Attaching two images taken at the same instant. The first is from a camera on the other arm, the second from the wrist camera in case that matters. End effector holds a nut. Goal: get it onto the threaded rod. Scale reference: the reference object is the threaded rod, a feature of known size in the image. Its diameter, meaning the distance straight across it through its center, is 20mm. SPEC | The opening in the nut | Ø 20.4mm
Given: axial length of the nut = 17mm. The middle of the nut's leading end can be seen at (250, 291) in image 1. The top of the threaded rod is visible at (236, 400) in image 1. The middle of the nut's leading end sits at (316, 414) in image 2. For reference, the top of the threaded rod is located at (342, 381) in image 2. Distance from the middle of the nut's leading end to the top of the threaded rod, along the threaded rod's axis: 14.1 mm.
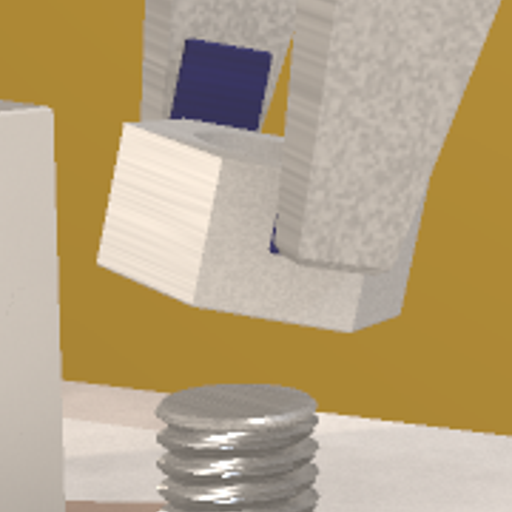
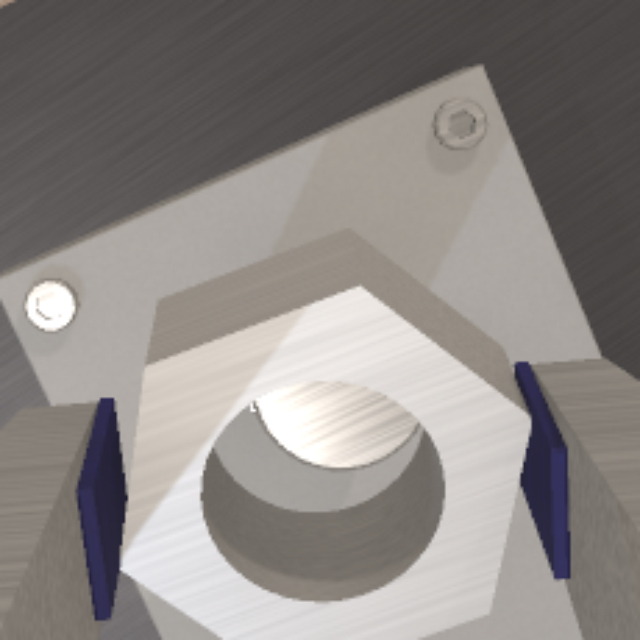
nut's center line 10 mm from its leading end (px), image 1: (267, 209)
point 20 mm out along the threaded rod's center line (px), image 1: (234, 237)
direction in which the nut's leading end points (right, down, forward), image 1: [-0.21, 0.97, 0.13]
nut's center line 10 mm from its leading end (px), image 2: (320, 459)
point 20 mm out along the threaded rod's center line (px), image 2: (364, 418)
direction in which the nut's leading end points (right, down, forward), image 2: [-0.04, -0.34, 0.94]
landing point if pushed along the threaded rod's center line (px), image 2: (305, 389)
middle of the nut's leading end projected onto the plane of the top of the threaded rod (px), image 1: (252, 407)
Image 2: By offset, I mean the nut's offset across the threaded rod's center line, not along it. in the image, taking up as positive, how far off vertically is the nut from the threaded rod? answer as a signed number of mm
-0.7 mm
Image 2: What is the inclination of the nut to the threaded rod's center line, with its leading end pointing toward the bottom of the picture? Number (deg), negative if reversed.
-12
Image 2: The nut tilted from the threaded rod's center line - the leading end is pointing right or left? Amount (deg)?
3 deg right
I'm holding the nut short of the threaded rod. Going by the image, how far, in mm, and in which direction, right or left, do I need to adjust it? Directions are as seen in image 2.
3.9 mm, right
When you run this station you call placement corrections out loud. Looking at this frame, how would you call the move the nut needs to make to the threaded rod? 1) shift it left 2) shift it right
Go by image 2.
2
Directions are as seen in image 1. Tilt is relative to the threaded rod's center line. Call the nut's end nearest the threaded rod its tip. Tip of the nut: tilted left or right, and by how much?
Left by 12°
